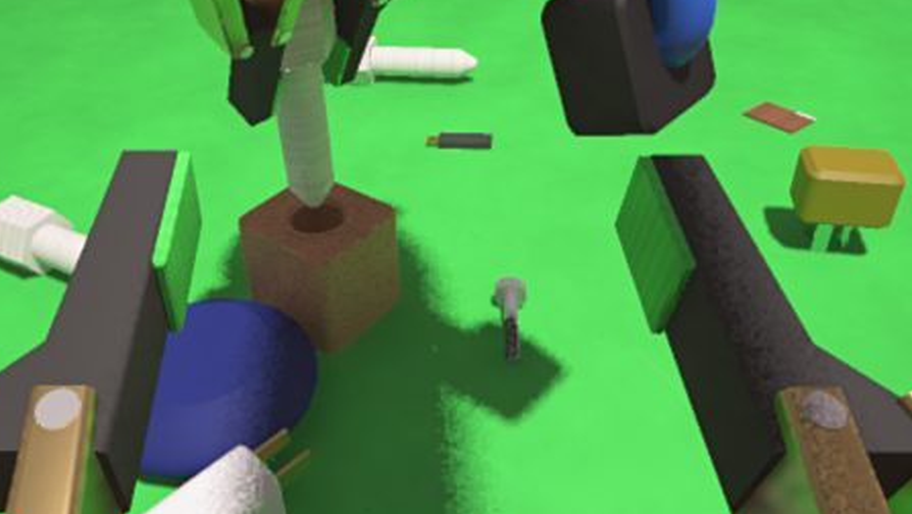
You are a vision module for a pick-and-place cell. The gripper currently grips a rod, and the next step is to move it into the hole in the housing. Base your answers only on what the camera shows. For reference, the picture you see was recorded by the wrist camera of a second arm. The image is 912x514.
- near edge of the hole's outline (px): (318, 230)
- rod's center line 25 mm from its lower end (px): (307, 154)
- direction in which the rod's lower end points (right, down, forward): [0.08, 0.79, 0.61]
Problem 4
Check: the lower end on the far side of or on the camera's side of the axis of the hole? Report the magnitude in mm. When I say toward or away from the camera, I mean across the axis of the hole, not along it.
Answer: 0.7 mm to the far side
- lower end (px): (314, 202)
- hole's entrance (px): (317, 214)
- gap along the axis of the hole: 6.2 mm
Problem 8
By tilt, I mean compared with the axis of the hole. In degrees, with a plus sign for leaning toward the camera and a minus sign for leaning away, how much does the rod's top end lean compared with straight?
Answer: +5°
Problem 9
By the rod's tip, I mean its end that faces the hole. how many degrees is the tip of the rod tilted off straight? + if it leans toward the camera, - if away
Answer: -5°
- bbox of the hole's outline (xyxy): [290, 199, 343, 230]
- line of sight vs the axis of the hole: 56°
